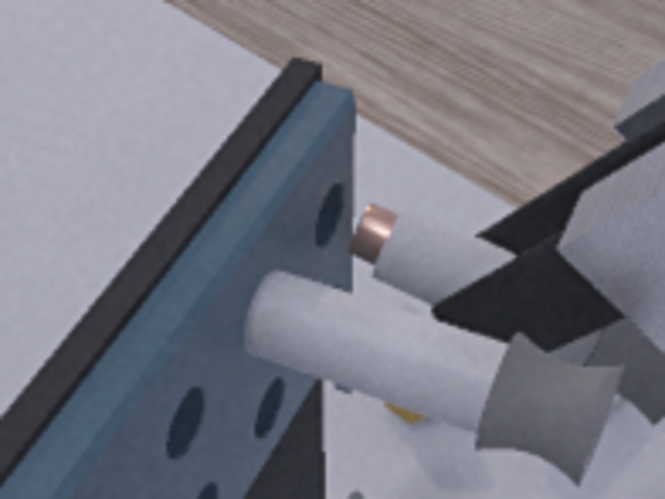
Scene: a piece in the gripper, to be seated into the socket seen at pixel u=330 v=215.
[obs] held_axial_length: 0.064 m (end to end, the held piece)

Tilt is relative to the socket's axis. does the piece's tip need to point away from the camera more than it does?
yes
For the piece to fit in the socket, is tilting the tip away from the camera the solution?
Yes
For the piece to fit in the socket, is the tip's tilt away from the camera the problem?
No
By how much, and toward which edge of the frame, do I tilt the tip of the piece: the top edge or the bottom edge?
8° toward the bottom edge
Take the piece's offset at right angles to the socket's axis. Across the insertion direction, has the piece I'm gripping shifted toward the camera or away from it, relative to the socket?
It has shifted away from the camera.
